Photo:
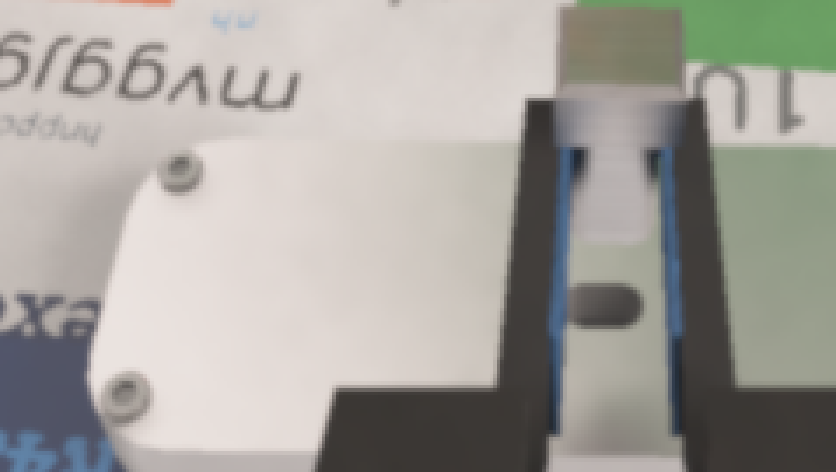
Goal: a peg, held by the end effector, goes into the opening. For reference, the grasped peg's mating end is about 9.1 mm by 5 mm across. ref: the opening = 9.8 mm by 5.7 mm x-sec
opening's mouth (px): (602, 305)
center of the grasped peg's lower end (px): (611, 224)
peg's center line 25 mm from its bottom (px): (620, 57)
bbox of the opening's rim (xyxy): [561, 283, 643, 328]
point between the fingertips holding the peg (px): (615, 136)
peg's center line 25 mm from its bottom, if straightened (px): (610, 84)
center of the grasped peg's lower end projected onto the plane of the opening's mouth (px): (611, 332)
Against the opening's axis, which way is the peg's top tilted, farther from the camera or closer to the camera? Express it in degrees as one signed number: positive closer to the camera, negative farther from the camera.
-8
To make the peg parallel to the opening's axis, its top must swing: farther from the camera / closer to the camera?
closer
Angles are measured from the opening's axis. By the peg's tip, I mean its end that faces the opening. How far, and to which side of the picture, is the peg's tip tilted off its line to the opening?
2° to the left
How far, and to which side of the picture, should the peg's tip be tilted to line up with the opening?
2° to the right
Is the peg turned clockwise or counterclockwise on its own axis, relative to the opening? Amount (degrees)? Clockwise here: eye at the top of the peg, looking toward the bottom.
counterclockwise, 1 deg
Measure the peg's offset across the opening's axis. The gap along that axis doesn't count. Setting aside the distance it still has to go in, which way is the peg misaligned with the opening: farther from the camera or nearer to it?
Nearer
